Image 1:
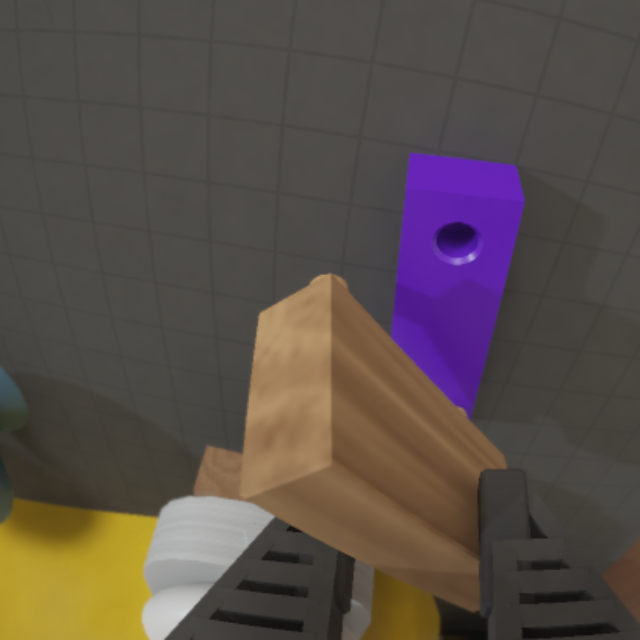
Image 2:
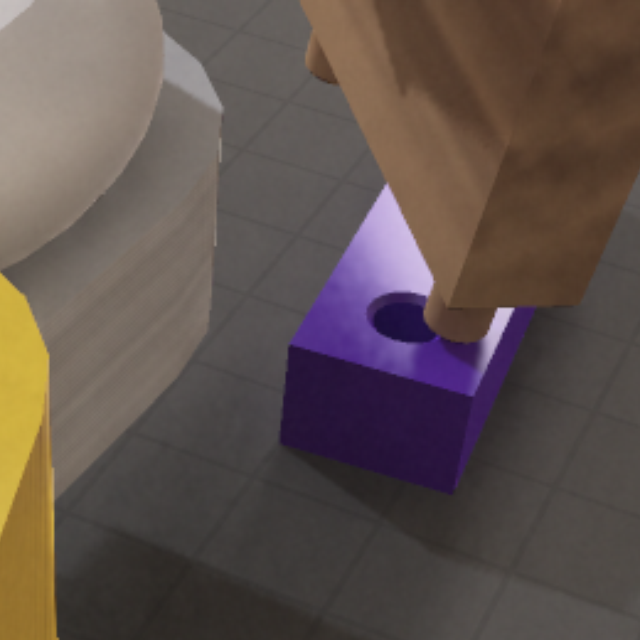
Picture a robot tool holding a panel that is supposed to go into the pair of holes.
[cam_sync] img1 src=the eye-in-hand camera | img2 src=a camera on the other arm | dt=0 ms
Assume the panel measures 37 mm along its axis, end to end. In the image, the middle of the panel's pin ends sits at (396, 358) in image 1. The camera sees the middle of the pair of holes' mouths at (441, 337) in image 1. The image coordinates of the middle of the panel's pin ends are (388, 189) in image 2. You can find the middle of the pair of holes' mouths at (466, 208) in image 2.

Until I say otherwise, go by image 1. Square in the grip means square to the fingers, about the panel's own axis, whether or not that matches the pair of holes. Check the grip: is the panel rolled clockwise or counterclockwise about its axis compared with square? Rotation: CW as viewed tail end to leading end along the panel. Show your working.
Across its leading end, its midline runs from (382, 365) to (411, 351)
Square in the fingers, that would run from (379, 360) to (413, 357)
So it's rolled about 29° counterclockwise
Answer: Counterclockwise
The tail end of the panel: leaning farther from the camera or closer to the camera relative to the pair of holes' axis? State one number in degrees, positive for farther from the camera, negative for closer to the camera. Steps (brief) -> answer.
If it were straight, the panel would be seen about 46° from end-on
It's seen about 47° from end-on
Its tail end leans 47 - 46 = 1° farther from the camera, so its leading end points closer to the camera
Answer: +1
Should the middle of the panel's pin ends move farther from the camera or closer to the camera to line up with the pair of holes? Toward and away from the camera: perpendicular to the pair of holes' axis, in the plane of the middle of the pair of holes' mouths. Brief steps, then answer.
Image 1: leading end at (396, 358), pair of holes at (441, 337)
Image 2: leading end at (388, 189), pair of holes at (466, 208)
Let g be the gap along the axis, d the offset away from image 1's camera, and s the offset to the right in image 1
s ≈ -7.3 mm
In image 1 it looks 3.6 mm out along the axis: 0.69 g + 0.72 d + 0.04 s = 3.6
In image 2 it looks 0.6 mm out along the axis: 0.85 g - 0.53 d - 0.05 s = 0.6
Solving: g = 2.3 mm, d = 3.2 mm
Answer: Closer
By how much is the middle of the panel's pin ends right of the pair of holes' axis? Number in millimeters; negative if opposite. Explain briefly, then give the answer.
Leading end at (396, 358), pair of holes at (441, 337)
Gap along the axis ≈ 2.3 mm
Pushed straight in, it lands at (397, 349)
Its miss has a component of 43.1 px left
Scale that way ≈ 5.88 px/mm
Offset = 43.1 / 5.88 = 7.3 mm
Answer: -7.3
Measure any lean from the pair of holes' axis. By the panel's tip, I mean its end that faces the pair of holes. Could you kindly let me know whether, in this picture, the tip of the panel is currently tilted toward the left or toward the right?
The tip is tilted toward the left.
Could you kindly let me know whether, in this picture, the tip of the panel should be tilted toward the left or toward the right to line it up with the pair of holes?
The tip should be tilted toward the right.
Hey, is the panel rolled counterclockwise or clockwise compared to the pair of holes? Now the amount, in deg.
36° counterclockwise
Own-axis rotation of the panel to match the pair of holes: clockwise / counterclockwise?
Clockwise
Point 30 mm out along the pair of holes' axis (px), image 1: (440, 491)
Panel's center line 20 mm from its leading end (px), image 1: (408, 457)
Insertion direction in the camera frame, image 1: [0.00, -0.62, 0.79]
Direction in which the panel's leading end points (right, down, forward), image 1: [-0.14, -0.63, 0.76]
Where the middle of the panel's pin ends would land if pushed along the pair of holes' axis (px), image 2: (385, 209)
